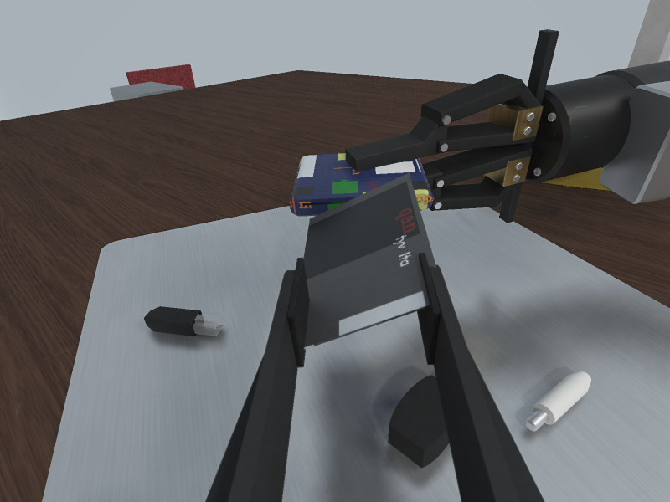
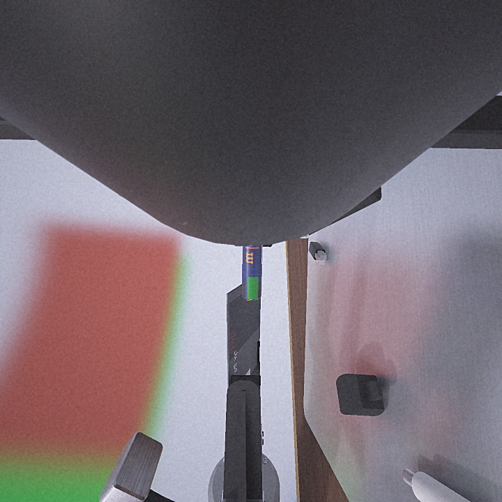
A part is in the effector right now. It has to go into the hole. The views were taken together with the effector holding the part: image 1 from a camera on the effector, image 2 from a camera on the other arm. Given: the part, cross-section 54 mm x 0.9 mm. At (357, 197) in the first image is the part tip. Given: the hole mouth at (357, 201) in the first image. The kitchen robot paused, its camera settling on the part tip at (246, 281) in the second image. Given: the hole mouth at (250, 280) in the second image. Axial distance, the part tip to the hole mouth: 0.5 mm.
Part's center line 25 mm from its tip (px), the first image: (358, 224)
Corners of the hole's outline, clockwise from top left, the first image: (305, 203), (410, 198), (410, 200), (305, 205)
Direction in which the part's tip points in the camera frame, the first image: [0.03, -0.60, 0.80]
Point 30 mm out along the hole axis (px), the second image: (249, 317)
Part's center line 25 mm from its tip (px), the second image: (246, 312)
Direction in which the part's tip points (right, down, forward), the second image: [0.02, -0.98, -0.20]
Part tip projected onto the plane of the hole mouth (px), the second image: (246, 280)
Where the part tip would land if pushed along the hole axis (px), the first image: (357, 196)
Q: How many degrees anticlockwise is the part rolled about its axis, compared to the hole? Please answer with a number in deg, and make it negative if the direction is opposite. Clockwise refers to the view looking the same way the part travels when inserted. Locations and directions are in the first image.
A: 25
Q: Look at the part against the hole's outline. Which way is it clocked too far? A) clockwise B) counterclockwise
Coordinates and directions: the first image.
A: B
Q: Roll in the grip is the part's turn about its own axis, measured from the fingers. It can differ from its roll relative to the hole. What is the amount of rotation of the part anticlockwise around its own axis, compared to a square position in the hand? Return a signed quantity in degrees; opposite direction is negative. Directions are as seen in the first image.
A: 25
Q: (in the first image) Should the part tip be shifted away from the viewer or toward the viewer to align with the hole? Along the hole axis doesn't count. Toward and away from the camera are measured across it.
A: Away
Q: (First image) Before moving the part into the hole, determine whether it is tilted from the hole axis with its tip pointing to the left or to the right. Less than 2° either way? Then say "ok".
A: ok
